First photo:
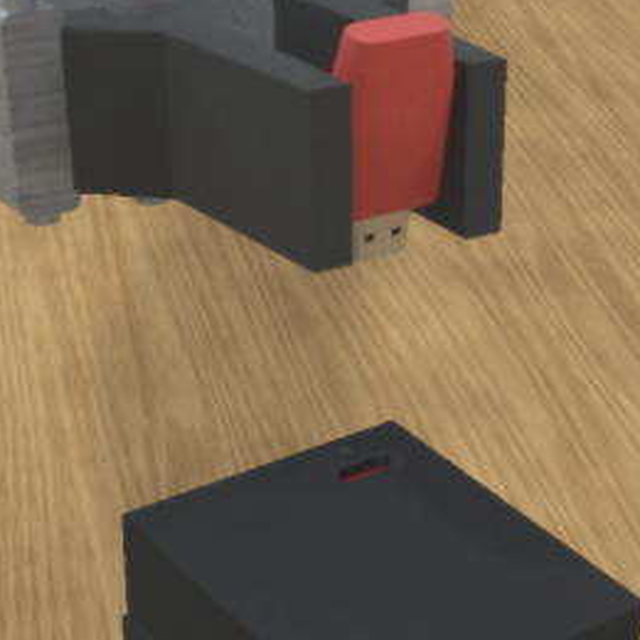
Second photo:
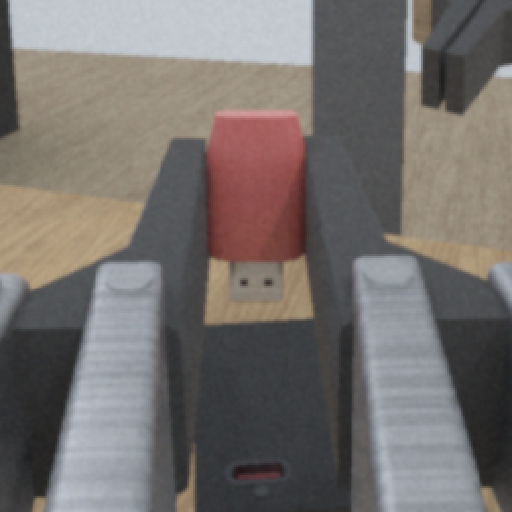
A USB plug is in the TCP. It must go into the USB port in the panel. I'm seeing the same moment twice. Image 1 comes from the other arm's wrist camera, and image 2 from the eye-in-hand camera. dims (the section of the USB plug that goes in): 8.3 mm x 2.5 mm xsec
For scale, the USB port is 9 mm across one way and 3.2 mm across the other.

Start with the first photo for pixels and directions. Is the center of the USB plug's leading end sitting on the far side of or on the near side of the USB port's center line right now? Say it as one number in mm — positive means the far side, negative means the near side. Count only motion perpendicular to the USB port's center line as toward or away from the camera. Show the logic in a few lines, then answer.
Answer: The first photo: lower end at (374, 253), USB port at (365, 468)
The second photo: lower end at (256, 299), USB port at (258, 471)
Let g be the gap along the axis, d the offset away from the first photo's camera, and s the offset to the right in the first photo
s ≈ 0.0 mm
In the first photo it looks 25.6 mm out along the axis: 0.84 g + 0.54 d = 25.6
In the second photo it looks 22.4 mm out along the axis: 0.74 g - 0.56 d + 0.37 s = 22.4
Solving: g = 30.4 mm, d = 0.1 mm
Answer: 0.1
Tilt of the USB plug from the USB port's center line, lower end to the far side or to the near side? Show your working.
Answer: Lower end at (374, 253)
20 mm back along its center line: (390, 99)
If it were straight, that would be at (381, 90)
The difference has a component of 7.0 px to the near side
At about 3.24 px/mm, that's 7.0 / 3.24 = 2.2 mm
Its top leans asin(2.2 / 20) = 6° that way, so its lower end points to the far side
Answer: Far side
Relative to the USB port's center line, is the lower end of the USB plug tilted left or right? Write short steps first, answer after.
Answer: Lower end at (374, 253)
20 mm back along its center line: (390, 99)
If it were straight, that would be at (381, 90)
The difference has a component of 9.5 px right
At about 8.95 px/mm, that's 9.5 / 8.95 = 1.1 mm
Its top leans asin(1.1 / 20) = 3° that way, so its lower end points left
Answer: Left
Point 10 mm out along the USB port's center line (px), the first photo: (368, 401)
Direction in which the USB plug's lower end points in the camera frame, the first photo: [-0.12, 0.75, 0.65]
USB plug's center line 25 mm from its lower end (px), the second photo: (256, 137)
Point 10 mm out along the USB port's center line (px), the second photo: (258, 416)
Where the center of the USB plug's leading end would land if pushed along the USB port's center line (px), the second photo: (258, 471)
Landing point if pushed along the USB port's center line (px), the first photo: (365, 468)
